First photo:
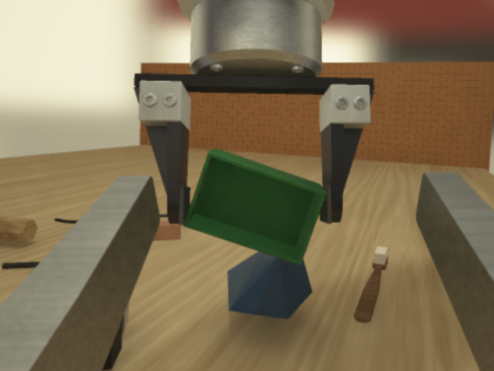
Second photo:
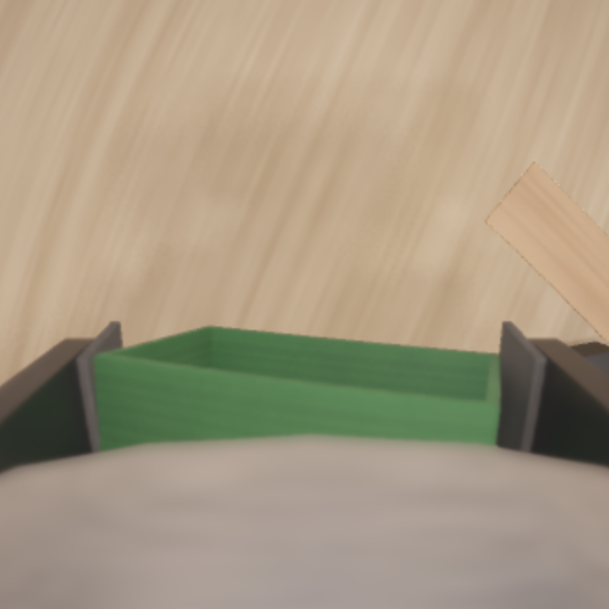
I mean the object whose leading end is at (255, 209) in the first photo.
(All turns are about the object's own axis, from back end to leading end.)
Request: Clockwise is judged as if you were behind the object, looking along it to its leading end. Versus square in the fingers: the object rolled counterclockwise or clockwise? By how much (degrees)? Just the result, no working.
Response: 19° counterclockwise
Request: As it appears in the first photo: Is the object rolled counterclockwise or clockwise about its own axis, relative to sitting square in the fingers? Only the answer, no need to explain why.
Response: clockwise
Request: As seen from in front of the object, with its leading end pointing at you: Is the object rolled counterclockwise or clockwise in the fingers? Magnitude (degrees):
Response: 19° clockwise
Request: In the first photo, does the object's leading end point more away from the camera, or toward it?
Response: toward
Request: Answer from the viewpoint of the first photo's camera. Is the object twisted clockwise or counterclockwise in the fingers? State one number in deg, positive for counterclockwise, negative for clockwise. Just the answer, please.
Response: -19
